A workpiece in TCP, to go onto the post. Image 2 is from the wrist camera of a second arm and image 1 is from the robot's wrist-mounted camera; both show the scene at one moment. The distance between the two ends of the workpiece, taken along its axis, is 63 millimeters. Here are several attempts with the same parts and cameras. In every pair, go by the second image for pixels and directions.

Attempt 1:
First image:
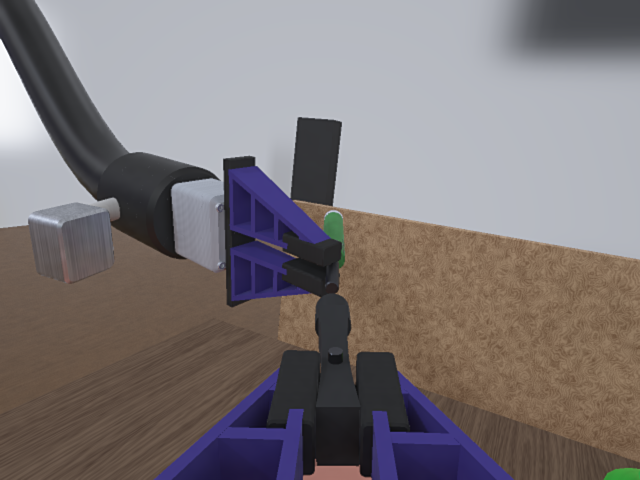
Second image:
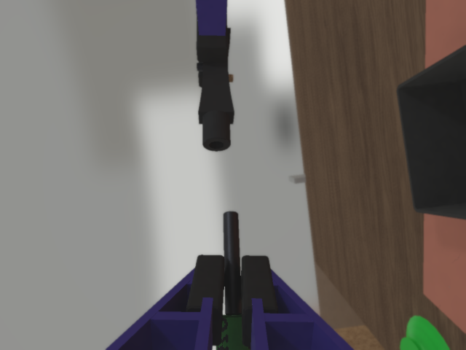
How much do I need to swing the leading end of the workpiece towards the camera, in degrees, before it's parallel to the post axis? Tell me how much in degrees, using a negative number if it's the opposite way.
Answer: -2
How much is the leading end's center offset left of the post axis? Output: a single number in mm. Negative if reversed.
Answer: 5.1
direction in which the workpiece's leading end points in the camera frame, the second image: [0.03, 0.92, -0.40]

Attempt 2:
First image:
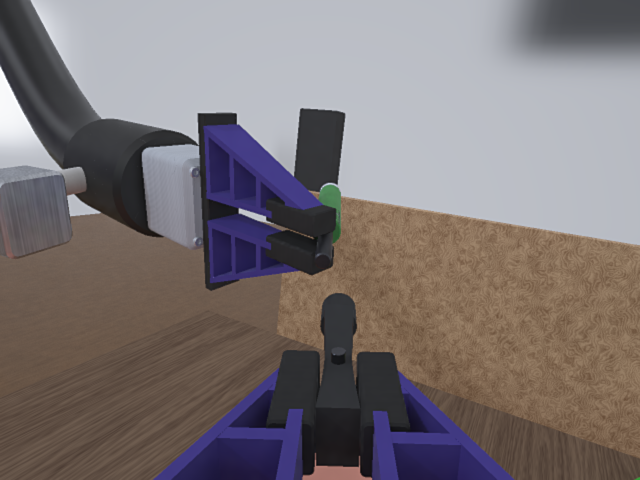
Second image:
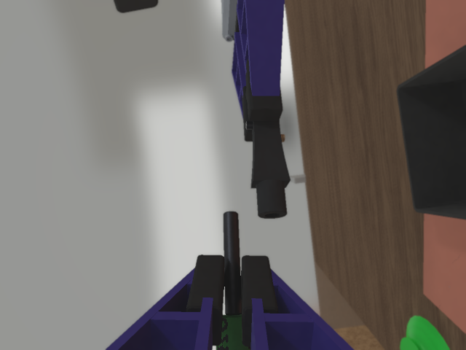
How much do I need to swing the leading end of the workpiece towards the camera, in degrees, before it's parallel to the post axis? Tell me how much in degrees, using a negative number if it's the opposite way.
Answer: 0
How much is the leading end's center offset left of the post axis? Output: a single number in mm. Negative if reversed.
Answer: -16.6
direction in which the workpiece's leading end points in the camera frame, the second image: [0.03, 0.93, -0.37]

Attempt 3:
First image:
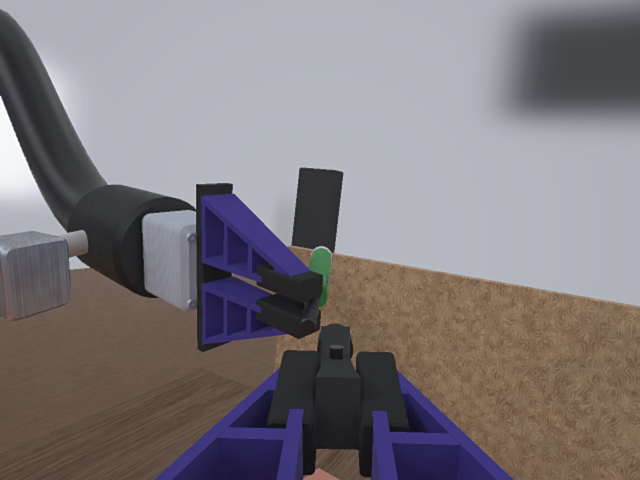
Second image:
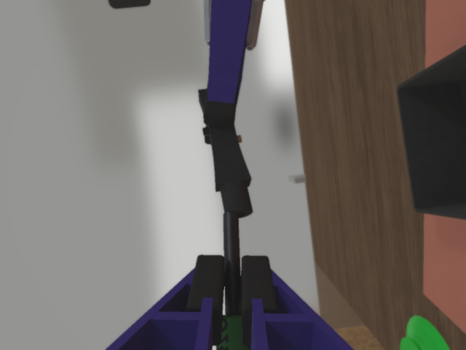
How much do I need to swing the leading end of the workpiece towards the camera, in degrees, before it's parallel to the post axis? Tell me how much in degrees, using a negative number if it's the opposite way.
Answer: -1
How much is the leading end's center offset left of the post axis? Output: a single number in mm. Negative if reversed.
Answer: -3.5
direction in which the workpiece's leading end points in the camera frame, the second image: [0.19, 0.91, -0.38]
